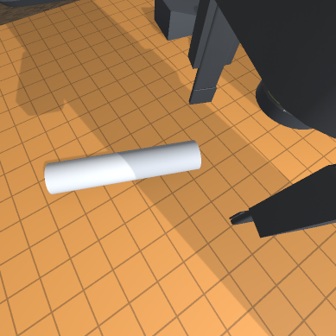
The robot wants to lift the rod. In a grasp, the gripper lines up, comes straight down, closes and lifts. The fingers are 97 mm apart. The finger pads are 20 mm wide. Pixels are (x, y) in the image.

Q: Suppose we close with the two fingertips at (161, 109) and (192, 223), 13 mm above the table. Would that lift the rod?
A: Yes.
